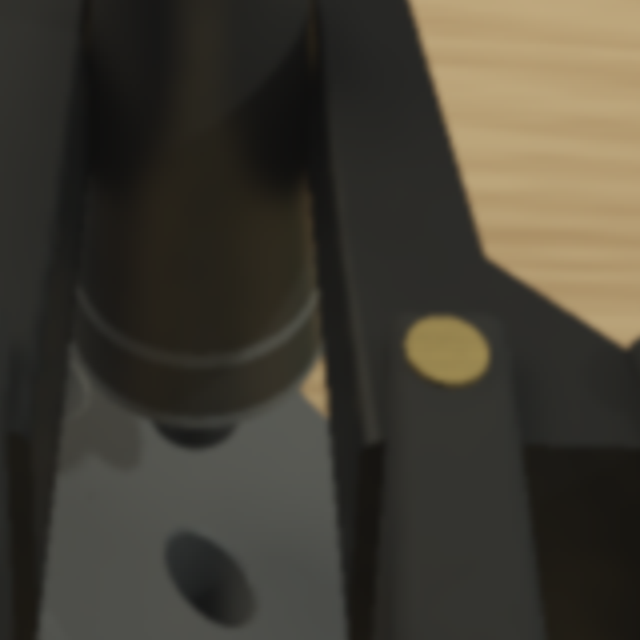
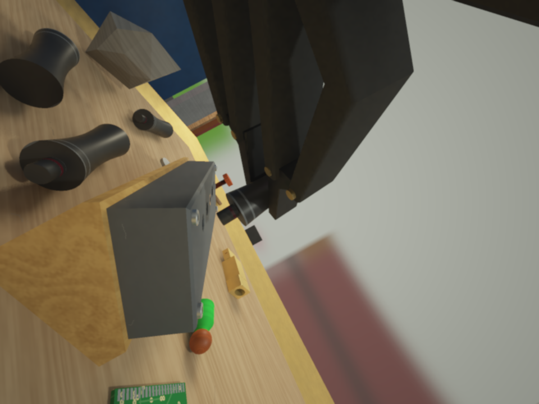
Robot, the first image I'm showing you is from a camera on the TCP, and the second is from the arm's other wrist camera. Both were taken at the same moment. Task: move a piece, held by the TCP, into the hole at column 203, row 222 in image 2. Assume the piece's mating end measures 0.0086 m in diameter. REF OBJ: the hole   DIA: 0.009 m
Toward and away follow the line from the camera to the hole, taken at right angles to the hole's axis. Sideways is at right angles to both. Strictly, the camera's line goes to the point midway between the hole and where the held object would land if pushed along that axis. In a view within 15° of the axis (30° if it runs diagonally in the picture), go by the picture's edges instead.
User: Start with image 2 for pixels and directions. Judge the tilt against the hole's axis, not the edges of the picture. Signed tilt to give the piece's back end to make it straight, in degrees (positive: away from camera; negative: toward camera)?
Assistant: -7°
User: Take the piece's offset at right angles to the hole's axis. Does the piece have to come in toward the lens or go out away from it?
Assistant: in
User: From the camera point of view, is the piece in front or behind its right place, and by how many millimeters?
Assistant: Behind, 10 mm
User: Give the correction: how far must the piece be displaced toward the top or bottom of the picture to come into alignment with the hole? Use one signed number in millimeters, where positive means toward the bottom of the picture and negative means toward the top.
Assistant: +2 mm
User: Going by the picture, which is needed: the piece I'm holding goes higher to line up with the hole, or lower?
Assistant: lower
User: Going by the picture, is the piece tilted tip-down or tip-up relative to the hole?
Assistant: tip-down
